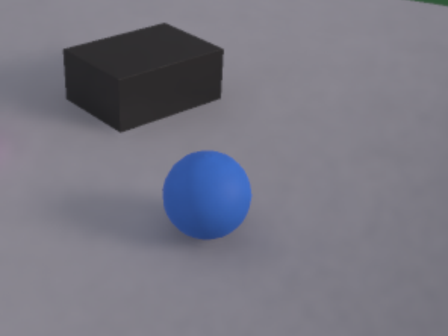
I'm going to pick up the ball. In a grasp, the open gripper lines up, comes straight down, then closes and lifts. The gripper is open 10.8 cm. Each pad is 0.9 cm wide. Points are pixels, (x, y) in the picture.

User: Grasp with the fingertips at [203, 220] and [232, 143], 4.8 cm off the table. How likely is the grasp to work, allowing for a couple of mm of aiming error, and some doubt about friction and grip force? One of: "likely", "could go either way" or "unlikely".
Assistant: could go either way
